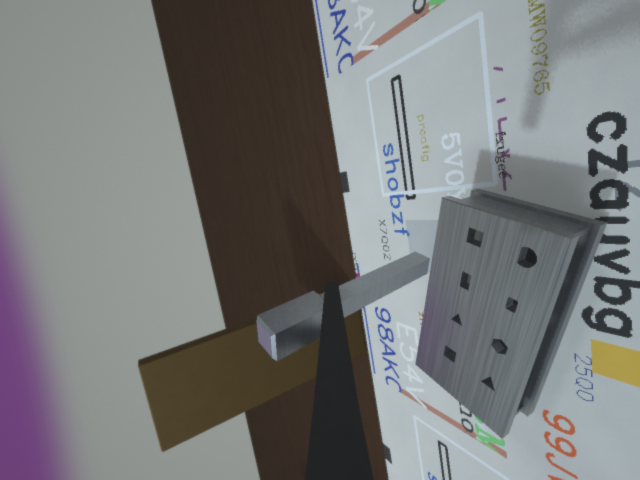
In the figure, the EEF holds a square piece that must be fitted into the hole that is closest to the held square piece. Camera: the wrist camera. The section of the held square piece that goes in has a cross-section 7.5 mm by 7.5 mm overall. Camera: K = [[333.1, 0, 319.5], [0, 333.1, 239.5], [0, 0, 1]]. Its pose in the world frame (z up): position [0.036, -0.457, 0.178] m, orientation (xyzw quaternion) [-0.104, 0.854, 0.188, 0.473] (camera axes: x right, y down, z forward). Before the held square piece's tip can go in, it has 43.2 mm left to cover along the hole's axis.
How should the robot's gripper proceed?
Tilt the square piece's rear end 4° toward the top of the picture and 4° away from the viewer, pivoting on its tip. Move the square piece 2.6 mm toward the top of the picture and 3.9 mm away from the viewer. Then guide it straight in.

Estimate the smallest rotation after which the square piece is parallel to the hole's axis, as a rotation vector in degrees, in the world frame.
[1, 5, 0]

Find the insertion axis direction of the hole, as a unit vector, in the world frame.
[0.00, 0.00, -1.00]

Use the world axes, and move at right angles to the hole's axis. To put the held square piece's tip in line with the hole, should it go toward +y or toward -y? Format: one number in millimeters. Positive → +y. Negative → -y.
+0.4

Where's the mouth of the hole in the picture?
(474, 237)

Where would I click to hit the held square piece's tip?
(421, 262)

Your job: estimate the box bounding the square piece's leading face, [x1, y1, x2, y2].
[412, 251, 429, 273]

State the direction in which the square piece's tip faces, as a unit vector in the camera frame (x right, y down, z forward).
[0.79, -0.27, 0.55]

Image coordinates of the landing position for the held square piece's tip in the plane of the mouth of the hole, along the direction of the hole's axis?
(483, 239)
